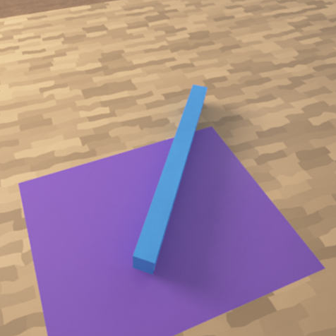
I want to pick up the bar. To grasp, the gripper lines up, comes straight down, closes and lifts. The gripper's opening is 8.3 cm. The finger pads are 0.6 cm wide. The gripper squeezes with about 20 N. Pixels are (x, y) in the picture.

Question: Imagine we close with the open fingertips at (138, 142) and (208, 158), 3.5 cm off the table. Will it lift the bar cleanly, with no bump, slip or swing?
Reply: No
